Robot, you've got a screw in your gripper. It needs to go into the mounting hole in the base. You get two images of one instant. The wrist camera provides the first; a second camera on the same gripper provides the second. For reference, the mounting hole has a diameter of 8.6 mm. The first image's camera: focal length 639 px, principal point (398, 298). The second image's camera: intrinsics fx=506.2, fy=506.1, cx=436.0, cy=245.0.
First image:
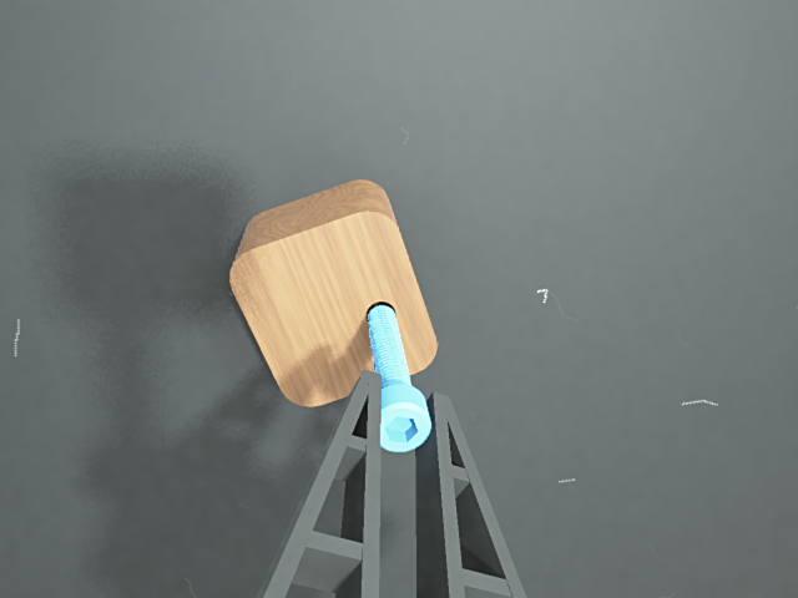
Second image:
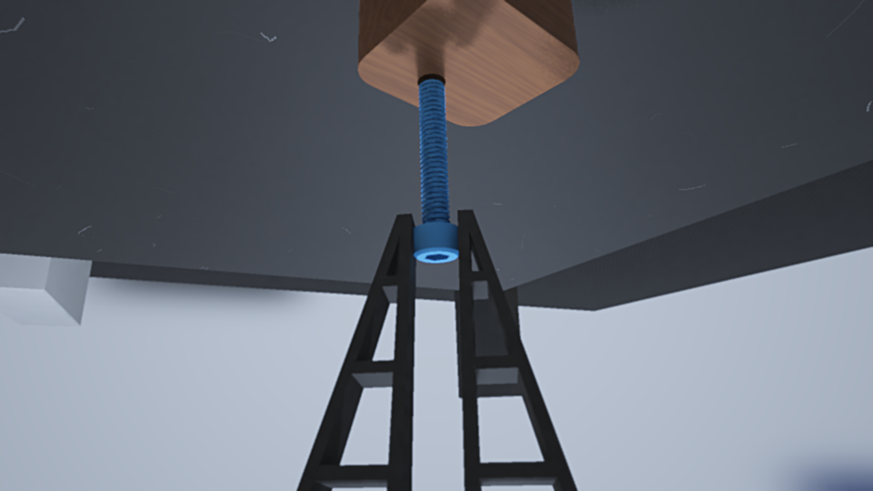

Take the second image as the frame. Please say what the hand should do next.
It's lined up and straight, so push it straight in.
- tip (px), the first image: (381, 317)
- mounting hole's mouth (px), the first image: (381, 315)
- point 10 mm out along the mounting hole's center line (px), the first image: (384, 331)
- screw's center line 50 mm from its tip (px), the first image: (400, 421)
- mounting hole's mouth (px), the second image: (431, 82)
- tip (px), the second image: (431, 86)
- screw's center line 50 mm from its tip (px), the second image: (436, 246)
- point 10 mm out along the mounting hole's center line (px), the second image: (432, 111)
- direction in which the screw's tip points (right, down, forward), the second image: [-0.03, -0.95, 0.30]
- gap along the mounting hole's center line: 1.5 mm
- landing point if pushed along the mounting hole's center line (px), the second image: (431, 82)
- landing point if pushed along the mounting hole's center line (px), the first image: (380, 315)
